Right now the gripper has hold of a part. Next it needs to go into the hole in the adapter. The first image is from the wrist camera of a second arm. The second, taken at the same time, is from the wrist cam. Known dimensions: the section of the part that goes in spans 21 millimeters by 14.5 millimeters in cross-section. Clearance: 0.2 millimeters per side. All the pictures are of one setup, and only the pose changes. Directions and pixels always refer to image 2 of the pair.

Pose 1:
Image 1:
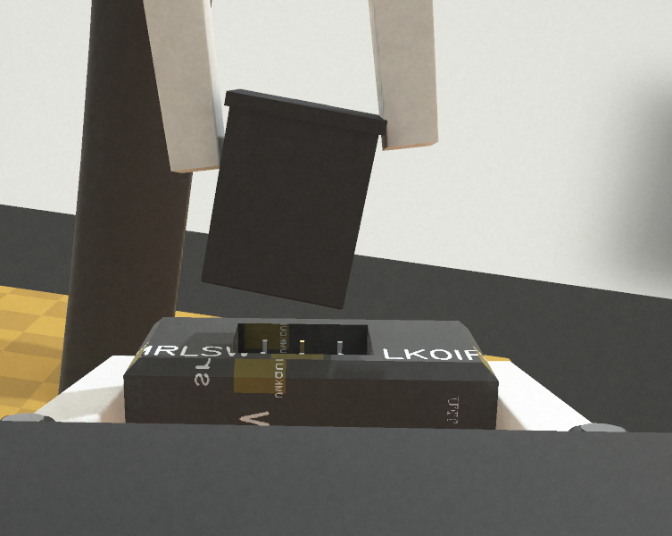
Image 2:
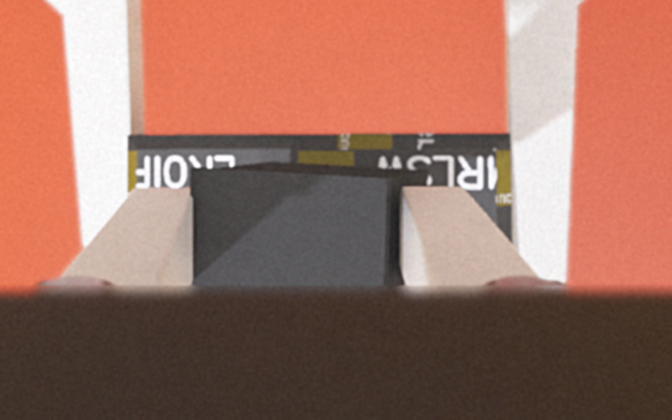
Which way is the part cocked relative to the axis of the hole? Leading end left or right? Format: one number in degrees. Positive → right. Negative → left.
10

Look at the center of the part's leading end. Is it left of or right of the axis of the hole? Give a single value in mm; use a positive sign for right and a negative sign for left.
4.1

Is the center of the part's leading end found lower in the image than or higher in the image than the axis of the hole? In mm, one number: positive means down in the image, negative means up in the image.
-0.7

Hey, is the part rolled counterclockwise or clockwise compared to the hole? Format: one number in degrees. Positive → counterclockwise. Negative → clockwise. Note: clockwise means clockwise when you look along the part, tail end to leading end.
-3

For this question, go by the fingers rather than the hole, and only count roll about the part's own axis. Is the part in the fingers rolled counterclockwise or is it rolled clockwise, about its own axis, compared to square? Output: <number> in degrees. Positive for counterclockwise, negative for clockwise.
-3

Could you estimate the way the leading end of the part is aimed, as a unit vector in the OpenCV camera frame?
[0.32, 0.05, 0.94]

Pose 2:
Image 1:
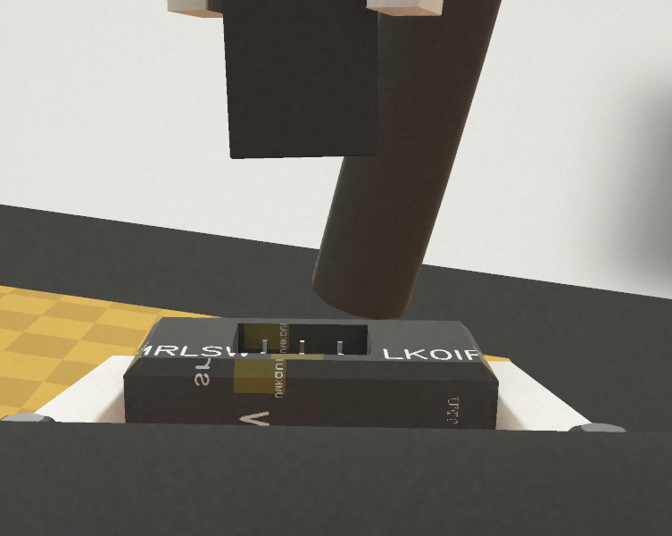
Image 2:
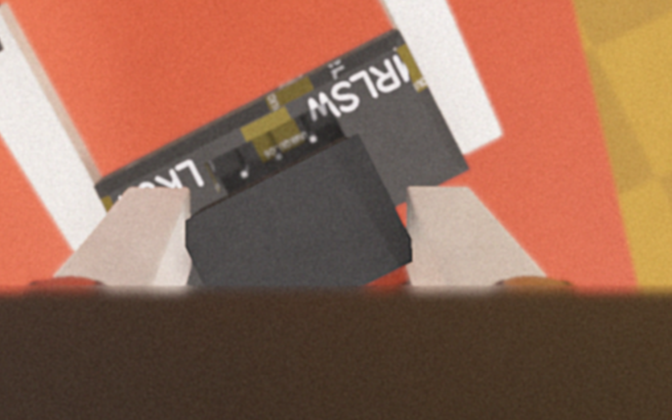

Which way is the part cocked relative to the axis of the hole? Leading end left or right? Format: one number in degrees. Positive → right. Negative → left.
1

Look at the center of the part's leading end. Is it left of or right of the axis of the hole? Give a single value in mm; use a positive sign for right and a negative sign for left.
1.0

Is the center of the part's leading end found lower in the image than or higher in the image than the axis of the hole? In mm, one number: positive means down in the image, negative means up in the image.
2.1

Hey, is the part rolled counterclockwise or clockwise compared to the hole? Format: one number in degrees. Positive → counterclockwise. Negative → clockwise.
0

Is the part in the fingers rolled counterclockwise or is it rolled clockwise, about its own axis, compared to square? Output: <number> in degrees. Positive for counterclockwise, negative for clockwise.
26

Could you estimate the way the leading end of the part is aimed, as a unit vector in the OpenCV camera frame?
[0.04, 0.06, 1.00]

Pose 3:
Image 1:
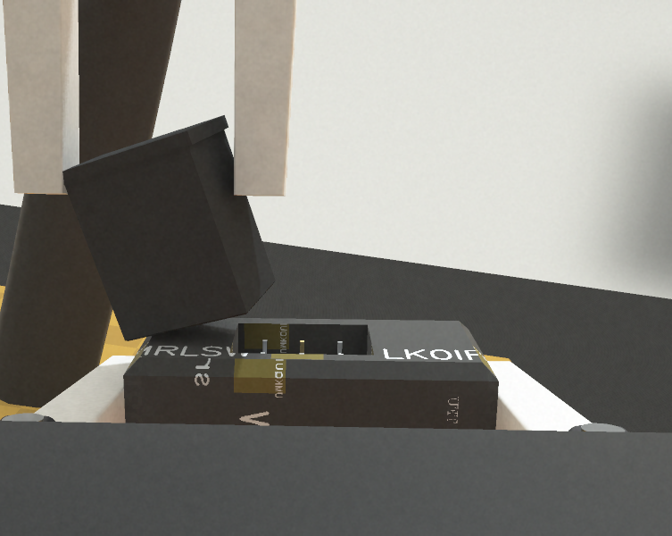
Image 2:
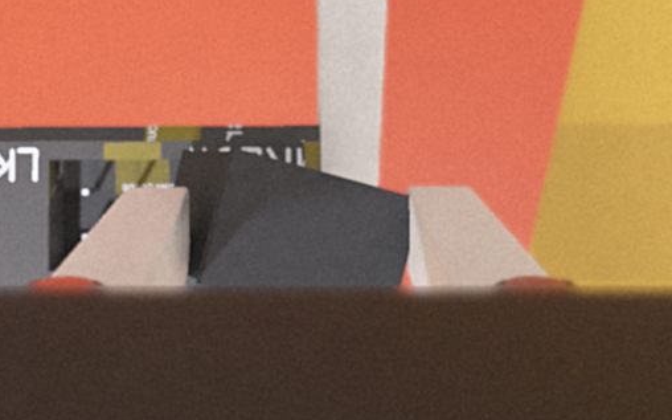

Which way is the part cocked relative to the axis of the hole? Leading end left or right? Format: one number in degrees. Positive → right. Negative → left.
-18

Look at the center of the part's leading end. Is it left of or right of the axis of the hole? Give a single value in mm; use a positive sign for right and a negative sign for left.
15.7

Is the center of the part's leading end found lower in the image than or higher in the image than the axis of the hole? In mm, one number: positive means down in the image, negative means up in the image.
0.9

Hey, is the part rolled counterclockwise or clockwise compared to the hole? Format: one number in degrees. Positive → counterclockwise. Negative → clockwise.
-15

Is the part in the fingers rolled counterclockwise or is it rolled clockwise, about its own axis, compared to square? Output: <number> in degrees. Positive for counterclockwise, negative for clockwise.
-15

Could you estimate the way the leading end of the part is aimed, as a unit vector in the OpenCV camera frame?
[-0.28, 0.07, 0.96]

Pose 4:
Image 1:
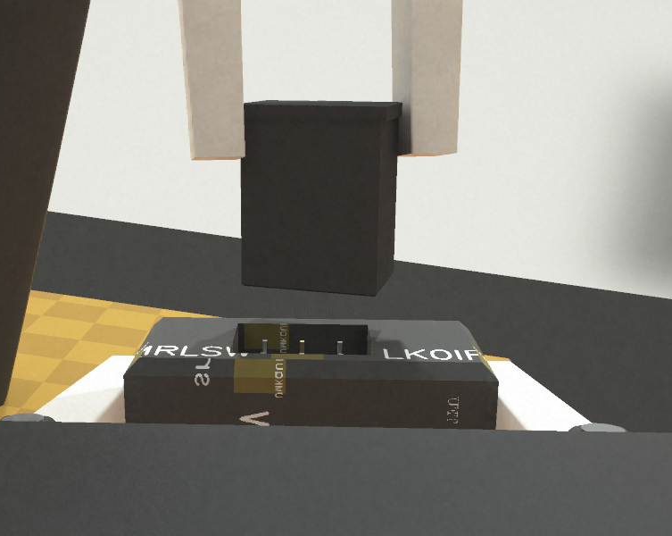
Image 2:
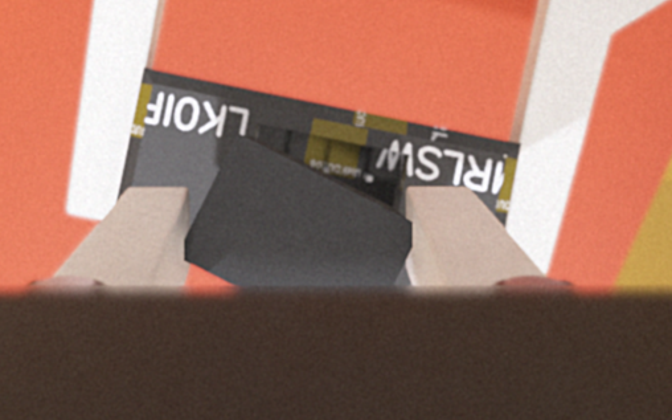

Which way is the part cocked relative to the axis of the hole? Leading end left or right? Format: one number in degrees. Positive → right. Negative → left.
0

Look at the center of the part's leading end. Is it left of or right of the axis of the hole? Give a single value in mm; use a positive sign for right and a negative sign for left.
-3.4

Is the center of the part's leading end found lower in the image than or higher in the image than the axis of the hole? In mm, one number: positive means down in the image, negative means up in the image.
3.4

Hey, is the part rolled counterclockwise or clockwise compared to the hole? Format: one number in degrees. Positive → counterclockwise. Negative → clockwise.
-15

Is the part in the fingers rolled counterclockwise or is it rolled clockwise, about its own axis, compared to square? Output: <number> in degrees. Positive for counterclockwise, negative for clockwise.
-27

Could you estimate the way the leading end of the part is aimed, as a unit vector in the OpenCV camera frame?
[0.04, 0.06, 1.00]

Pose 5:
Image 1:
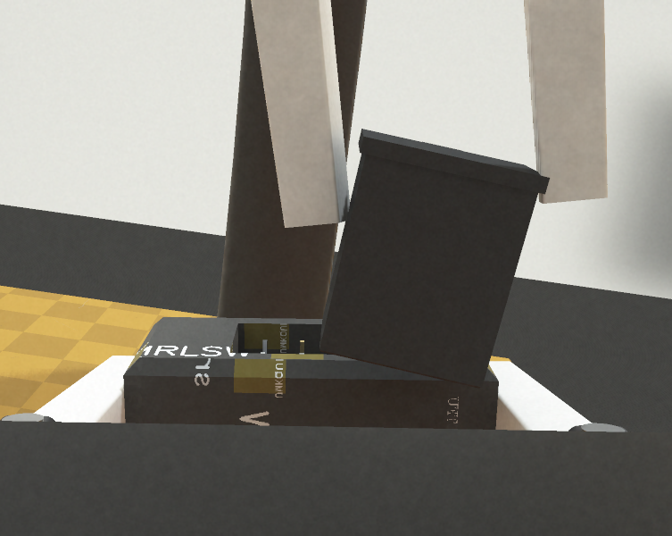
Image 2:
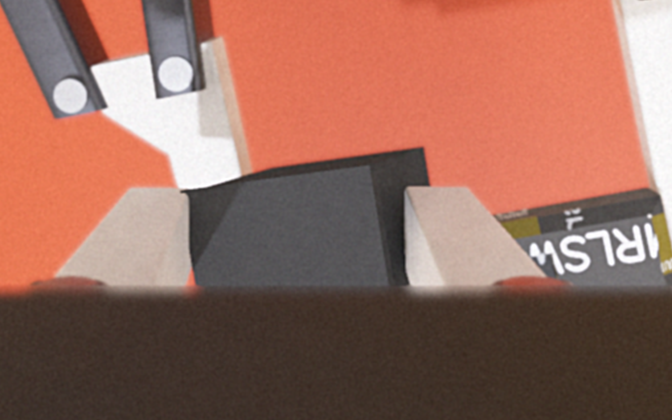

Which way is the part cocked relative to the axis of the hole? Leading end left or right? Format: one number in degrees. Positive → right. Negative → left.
12

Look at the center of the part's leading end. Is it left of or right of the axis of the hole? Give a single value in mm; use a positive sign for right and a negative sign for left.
-16.1

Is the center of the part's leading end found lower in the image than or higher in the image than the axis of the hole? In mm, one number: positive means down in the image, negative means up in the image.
-14.5

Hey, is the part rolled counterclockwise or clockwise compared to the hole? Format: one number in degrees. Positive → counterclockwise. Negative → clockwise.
-2

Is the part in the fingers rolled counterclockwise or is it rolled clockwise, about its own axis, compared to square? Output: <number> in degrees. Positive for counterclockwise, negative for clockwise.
9

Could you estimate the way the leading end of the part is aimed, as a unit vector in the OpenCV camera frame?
[0.37, -0.02, 0.93]

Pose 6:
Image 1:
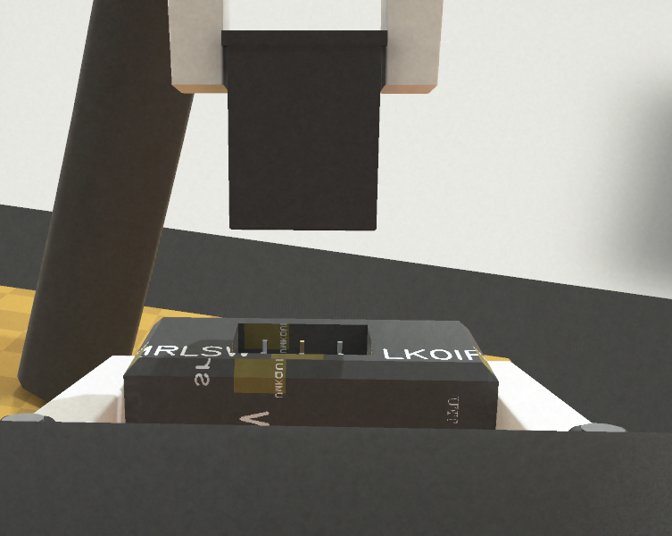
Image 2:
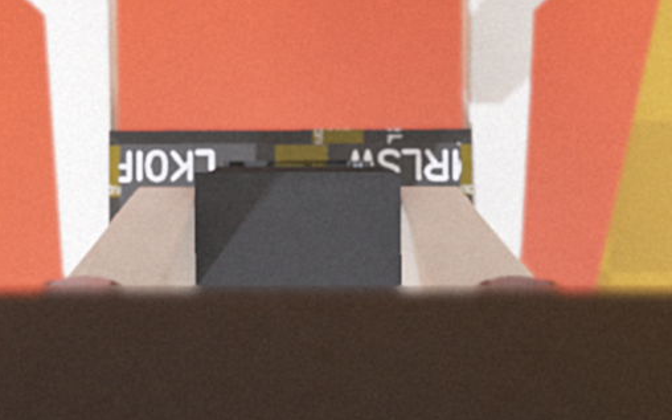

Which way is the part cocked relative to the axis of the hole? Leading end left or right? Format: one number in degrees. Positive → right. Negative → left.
0

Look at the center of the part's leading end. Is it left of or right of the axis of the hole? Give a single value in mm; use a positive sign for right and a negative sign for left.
0.0

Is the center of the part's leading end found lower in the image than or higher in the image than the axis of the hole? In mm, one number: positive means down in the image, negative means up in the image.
0.0

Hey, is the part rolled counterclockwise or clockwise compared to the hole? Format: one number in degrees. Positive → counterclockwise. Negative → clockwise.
0

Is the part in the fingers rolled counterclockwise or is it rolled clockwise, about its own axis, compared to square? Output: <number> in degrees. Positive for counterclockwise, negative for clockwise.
0

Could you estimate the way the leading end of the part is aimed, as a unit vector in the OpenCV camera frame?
[0.04, 0.06, 1.00]
